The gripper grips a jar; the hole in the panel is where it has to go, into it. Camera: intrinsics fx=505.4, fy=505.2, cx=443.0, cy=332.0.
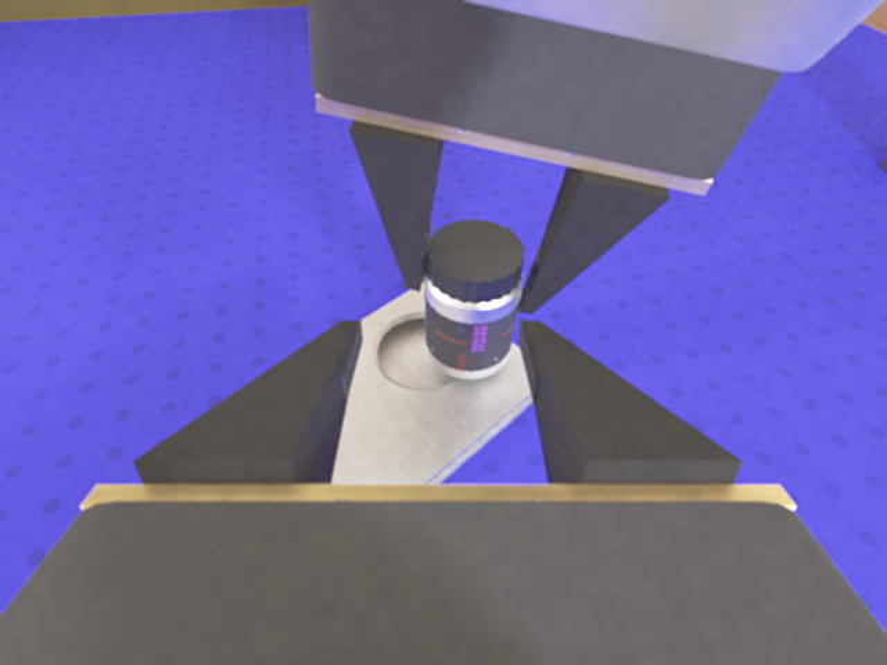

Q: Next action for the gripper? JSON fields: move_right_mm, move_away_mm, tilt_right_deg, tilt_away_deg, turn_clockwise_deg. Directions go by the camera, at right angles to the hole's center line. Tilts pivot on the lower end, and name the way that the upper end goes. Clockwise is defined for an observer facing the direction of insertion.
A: {"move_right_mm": -22.3, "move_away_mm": 1.1, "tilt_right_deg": 0, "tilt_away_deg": 0, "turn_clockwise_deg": 0}
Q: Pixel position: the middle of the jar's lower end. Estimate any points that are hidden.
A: (467, 346)
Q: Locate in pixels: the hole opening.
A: (424, 348)
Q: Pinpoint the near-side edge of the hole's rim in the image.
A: (421, 387)
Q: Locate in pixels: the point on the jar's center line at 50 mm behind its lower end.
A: (473, 273)
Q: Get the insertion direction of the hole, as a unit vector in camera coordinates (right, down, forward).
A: [-0.01, 0.66, 0.76]
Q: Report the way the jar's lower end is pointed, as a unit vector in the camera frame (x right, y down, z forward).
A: [-0.01, 0.66, 0.76]
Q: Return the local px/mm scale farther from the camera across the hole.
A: 1.5
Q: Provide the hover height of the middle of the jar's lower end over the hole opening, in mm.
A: 4 mm
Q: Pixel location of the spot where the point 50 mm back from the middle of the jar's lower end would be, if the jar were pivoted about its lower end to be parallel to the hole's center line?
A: (473, 273)
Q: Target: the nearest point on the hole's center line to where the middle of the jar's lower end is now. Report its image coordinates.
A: (424, 343)
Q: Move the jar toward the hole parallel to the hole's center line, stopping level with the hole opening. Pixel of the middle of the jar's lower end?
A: (467, 351)
